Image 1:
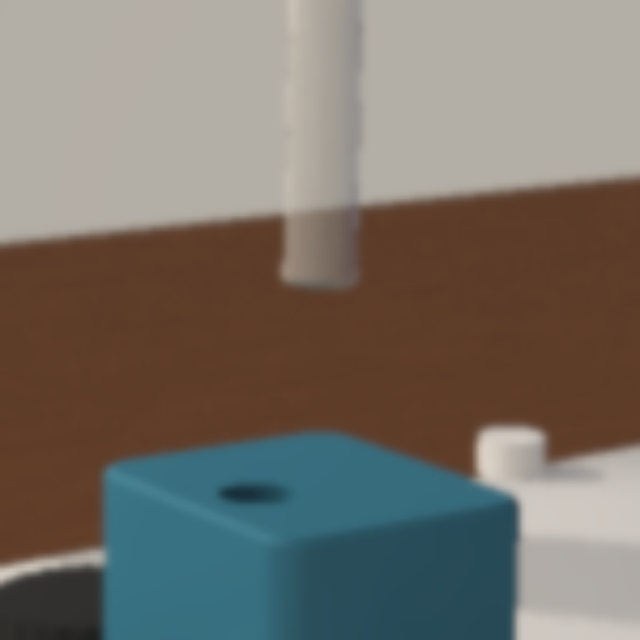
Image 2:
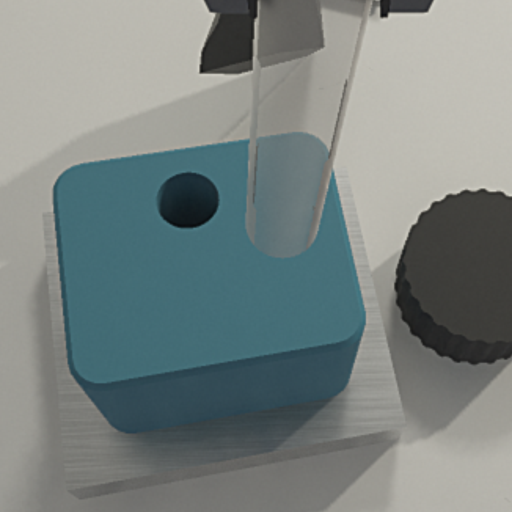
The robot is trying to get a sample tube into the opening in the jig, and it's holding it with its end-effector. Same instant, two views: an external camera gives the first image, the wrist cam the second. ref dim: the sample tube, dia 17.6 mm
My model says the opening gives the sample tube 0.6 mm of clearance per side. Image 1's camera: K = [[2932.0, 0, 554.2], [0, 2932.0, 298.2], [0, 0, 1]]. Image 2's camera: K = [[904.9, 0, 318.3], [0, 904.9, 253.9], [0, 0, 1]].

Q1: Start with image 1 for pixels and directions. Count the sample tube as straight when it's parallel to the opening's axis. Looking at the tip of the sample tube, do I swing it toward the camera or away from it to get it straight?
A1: Away
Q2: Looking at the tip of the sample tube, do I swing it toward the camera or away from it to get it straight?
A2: Away
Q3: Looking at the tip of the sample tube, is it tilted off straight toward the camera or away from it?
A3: Toward
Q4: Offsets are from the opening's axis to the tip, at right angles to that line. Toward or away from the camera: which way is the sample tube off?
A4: Away from the camera
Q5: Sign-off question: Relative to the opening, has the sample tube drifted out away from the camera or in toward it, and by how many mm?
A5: Out away from the camera, 37.0 mm
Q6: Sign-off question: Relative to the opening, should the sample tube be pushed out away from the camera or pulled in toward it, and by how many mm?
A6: In toward the camera, 37.0 mm
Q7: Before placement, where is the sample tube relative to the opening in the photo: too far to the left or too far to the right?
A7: It's too far to the right.
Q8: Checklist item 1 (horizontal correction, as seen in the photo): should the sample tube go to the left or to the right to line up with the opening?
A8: Left
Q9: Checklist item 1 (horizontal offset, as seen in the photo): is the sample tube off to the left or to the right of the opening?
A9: Right
